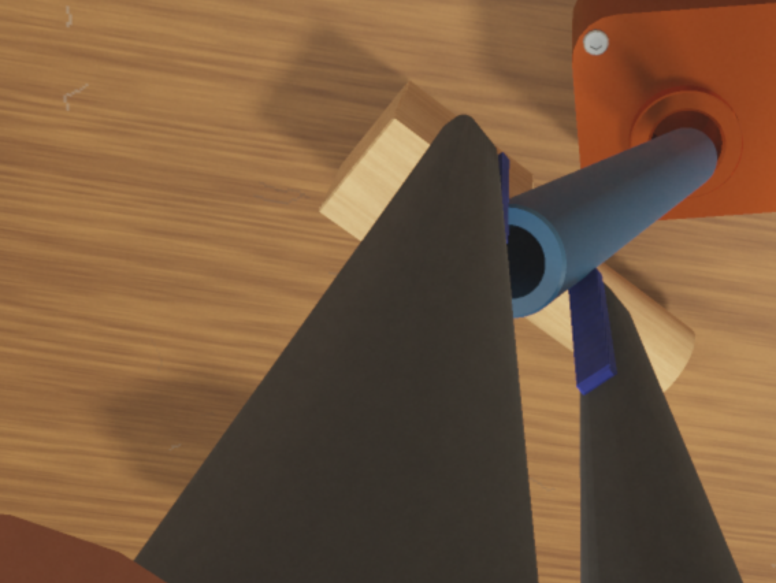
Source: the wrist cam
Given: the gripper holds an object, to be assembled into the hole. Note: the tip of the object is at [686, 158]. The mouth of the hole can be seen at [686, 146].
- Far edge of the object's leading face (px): [692, 188]
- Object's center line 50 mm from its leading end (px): [640, 185]
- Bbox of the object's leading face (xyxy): [656, 127, 716, 188]
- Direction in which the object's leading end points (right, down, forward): [0.22, -0.17, 0.96]
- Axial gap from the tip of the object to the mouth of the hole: 13 mm
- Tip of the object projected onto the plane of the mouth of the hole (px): [681, 138]
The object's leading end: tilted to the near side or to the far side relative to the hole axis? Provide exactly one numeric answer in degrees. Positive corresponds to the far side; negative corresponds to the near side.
18
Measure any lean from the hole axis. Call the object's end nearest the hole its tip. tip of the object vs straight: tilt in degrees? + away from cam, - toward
+18°
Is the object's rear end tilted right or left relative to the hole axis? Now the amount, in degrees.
Left, 10°
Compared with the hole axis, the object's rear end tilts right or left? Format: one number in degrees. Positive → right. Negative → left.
-10
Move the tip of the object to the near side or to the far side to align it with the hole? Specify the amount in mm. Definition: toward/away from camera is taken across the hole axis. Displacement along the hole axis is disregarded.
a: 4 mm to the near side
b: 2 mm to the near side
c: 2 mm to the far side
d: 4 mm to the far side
c
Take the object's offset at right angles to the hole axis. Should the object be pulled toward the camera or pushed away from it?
pushed
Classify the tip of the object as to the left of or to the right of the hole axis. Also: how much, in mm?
Left, 1 mm
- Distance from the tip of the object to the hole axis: 2 mm
